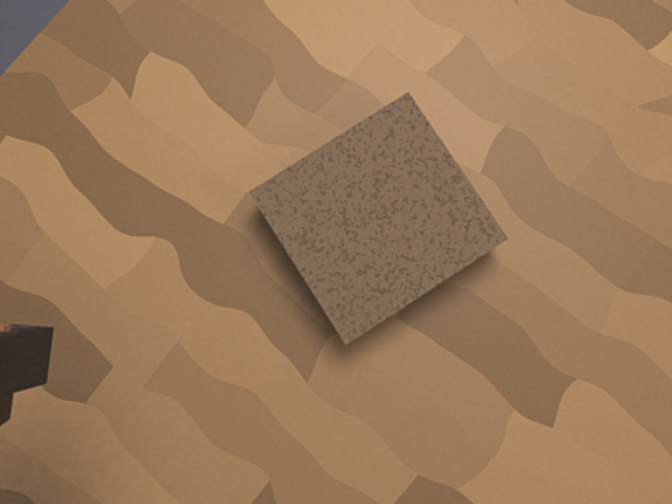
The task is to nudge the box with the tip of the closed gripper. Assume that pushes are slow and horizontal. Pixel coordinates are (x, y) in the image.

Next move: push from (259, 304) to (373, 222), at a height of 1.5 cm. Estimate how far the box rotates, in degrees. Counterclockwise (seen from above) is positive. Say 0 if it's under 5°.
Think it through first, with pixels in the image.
In the image, it goes mostly right.
The center of mass is at (376, 219).
The push's line passes through the center of mass.
Pushing right, through the center of mass, slides it with almost no turn.
Answer: 0
